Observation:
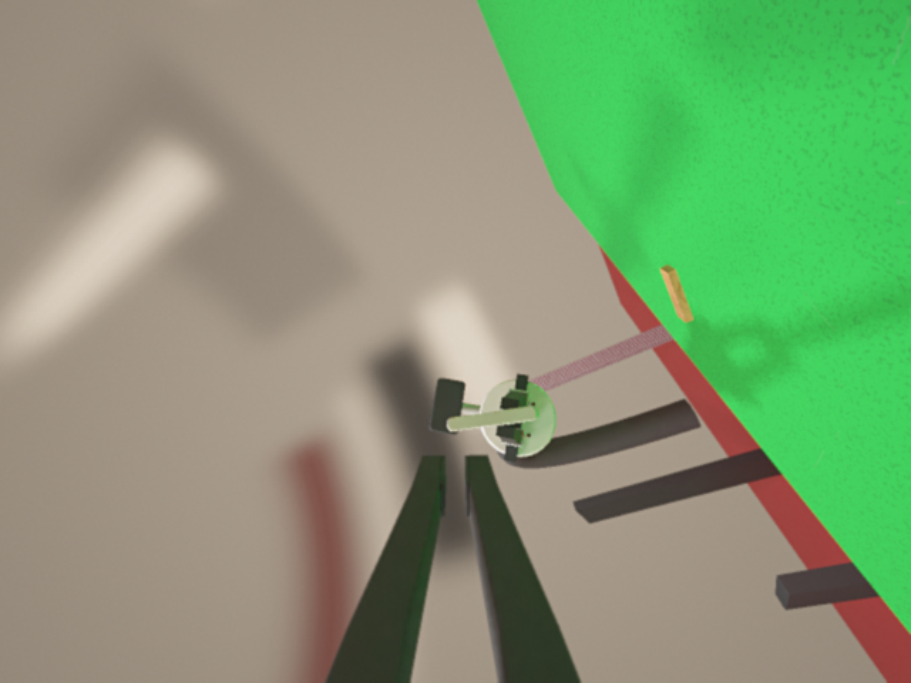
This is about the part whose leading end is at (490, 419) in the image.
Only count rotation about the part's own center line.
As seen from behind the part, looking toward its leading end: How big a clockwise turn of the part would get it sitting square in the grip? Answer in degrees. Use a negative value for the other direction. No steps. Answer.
-18.5
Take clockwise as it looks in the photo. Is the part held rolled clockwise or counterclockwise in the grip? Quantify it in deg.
18.5 deg counterclockwise
